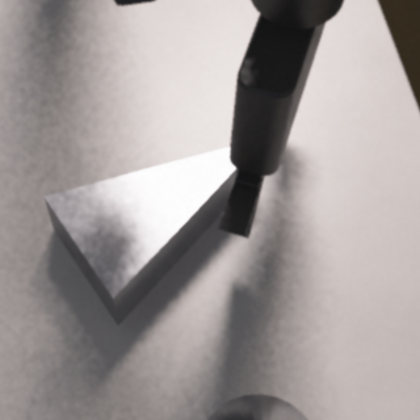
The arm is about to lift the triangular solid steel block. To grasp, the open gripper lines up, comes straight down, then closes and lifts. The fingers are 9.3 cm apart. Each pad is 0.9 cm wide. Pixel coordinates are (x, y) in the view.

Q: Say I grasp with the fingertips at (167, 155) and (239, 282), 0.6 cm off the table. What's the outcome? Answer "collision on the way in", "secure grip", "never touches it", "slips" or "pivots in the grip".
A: pivots in the grip
